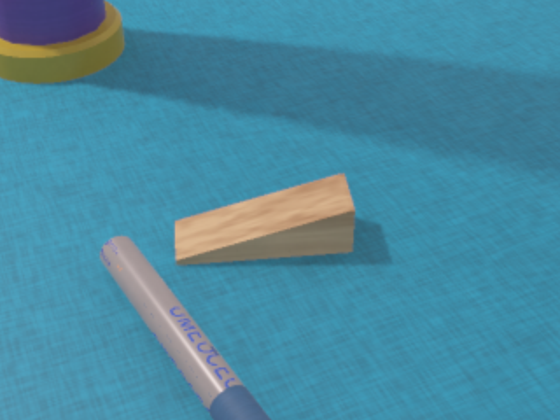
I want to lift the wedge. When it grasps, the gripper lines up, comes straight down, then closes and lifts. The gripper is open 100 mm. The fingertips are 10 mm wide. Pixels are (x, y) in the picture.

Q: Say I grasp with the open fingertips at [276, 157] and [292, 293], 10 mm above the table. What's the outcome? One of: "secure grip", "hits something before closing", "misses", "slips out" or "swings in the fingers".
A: secure grip
